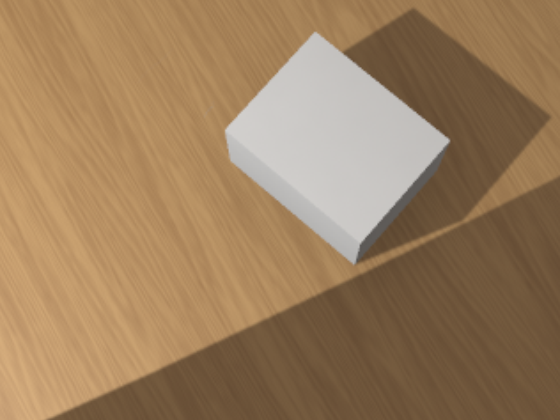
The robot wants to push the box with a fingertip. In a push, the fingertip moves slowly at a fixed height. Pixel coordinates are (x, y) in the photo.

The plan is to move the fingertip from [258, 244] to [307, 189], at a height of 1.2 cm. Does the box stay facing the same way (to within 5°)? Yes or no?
Yes
